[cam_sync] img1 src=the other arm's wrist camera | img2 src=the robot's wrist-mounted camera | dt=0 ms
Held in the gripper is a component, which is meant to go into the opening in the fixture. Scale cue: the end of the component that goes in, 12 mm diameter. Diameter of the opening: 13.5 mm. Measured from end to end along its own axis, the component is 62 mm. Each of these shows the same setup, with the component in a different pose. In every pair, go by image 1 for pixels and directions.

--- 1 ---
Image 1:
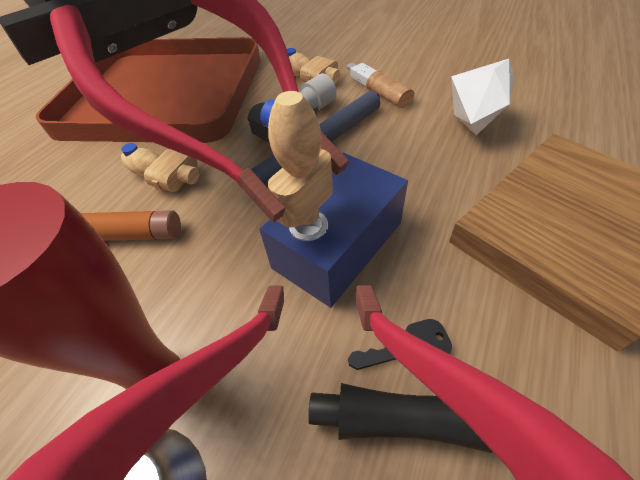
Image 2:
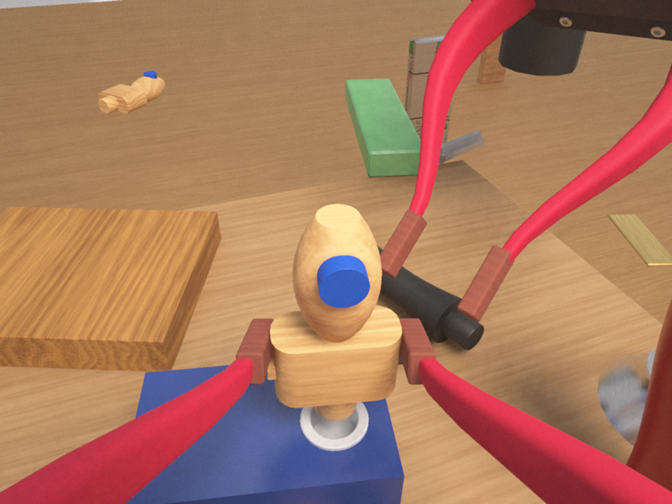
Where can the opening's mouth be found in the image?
(308, 223)
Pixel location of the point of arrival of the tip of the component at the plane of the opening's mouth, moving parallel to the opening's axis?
(308, 224)

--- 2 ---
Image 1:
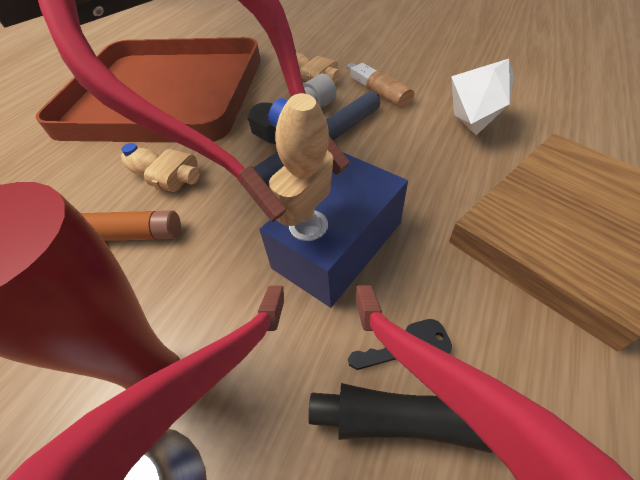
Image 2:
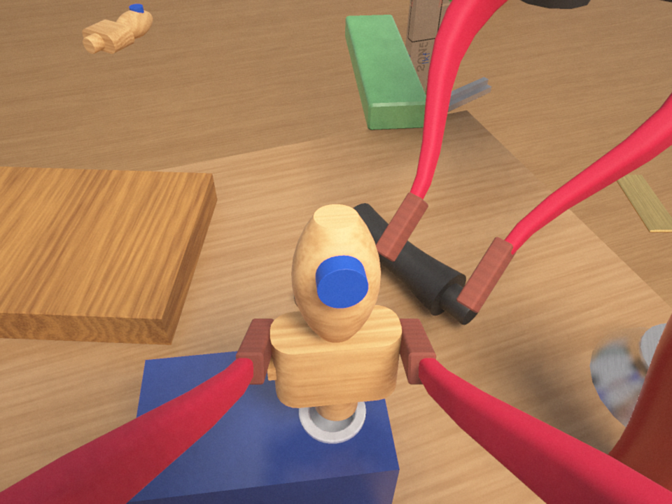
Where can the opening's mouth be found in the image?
(308, 223)
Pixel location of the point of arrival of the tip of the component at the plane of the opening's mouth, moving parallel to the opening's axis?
(303, 222)

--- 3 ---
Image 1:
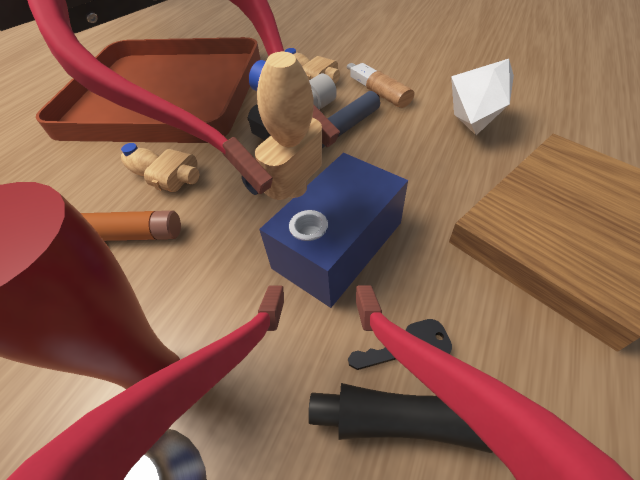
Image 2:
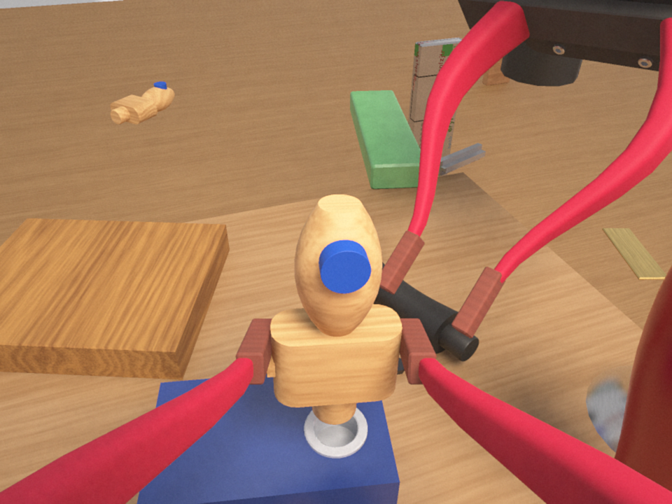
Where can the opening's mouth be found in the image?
(308, 223)
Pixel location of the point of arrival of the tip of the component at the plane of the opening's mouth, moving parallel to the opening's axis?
(298, 216)

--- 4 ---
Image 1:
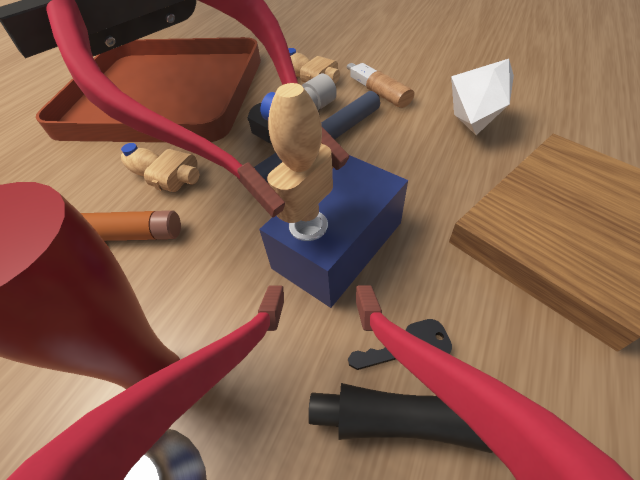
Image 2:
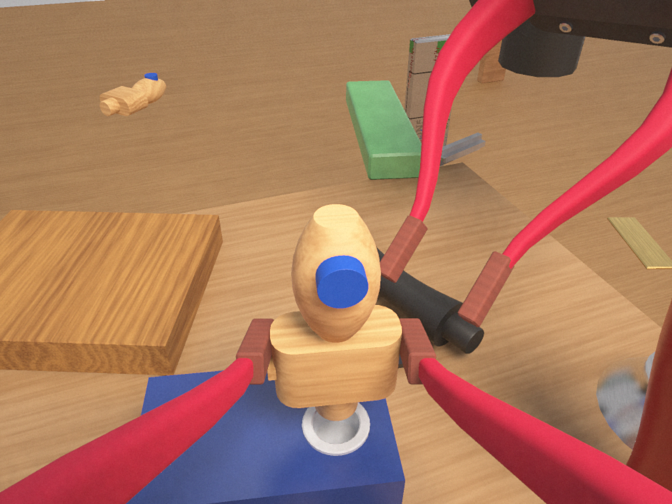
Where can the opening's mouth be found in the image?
(308, 223)
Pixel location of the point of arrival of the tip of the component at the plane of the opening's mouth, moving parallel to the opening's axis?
(308, 223)
